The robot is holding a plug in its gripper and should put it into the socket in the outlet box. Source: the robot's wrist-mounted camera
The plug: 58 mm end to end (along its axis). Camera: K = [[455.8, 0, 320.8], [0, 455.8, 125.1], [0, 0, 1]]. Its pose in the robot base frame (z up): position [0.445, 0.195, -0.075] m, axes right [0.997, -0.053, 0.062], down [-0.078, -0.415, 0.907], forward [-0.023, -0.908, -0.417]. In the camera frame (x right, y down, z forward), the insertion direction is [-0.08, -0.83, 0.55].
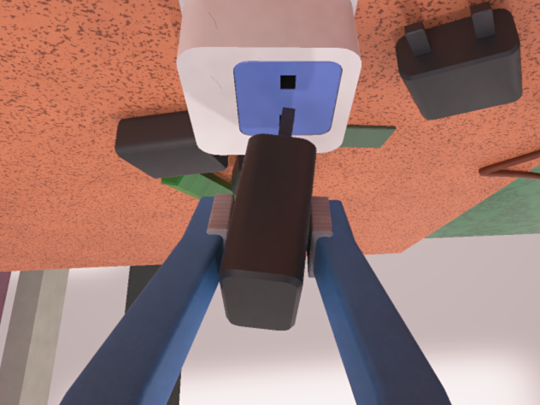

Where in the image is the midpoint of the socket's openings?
(287,102)

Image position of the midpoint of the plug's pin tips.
(287,133)

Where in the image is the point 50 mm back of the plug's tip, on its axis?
(264,277)

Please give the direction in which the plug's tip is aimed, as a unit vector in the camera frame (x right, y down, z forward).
[0.08, -0.77, 0.63]

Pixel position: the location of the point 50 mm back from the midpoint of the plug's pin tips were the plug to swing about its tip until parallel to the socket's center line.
(293,283)

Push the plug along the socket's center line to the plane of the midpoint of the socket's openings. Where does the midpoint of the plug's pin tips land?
(286,111)

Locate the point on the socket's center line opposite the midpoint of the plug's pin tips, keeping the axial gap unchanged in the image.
(288,124)

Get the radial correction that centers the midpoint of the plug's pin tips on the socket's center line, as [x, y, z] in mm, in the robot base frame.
[1.0, 5.4, -0.8]

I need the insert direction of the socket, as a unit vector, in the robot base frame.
[-0.02, -0.15, -0.99]

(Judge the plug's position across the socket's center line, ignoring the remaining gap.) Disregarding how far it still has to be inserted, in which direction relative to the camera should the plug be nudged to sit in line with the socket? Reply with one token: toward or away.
toward

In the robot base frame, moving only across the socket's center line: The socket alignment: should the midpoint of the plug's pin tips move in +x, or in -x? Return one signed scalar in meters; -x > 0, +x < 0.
-0.0010

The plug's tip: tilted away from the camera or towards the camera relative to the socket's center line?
away

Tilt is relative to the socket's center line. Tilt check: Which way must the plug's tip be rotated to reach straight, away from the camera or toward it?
The tip must be rotated 6° toward the camera.

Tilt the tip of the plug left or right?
Left

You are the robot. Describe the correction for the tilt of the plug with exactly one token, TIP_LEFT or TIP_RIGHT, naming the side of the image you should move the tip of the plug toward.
TIP_LEFT
